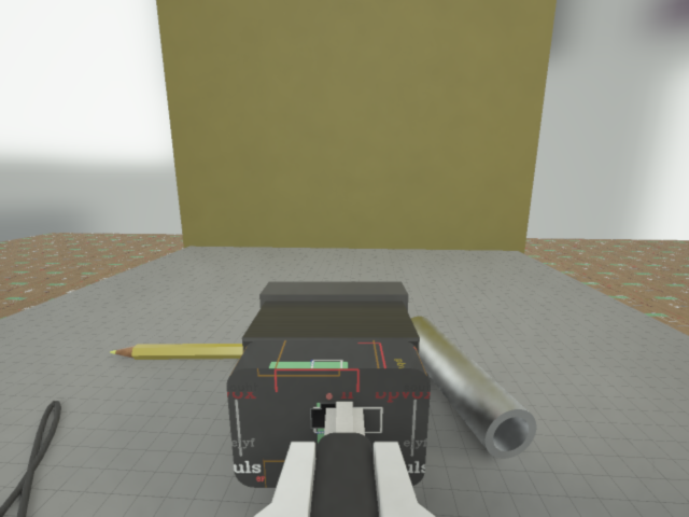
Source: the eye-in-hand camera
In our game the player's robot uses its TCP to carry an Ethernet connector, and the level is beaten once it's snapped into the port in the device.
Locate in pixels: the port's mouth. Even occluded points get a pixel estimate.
(329, 418)
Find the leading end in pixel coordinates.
(344, 416)
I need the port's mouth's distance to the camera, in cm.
12.7 cm
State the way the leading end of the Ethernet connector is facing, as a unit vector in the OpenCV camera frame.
[0.00, -0.24, 0.97]
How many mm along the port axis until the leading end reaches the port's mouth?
3.0 mm
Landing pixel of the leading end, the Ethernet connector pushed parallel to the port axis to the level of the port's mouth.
(344, 410)
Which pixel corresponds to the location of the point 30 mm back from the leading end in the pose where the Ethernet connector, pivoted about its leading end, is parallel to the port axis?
(344, 500)
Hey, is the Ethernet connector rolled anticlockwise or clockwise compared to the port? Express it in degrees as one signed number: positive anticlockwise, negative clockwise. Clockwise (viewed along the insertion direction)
0
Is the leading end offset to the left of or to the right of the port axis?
right
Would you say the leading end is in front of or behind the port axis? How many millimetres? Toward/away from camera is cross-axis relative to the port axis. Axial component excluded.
in front, 3.3 mm
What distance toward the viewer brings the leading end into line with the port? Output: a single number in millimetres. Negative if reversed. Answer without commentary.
-3.3
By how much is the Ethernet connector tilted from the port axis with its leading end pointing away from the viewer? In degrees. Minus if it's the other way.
0
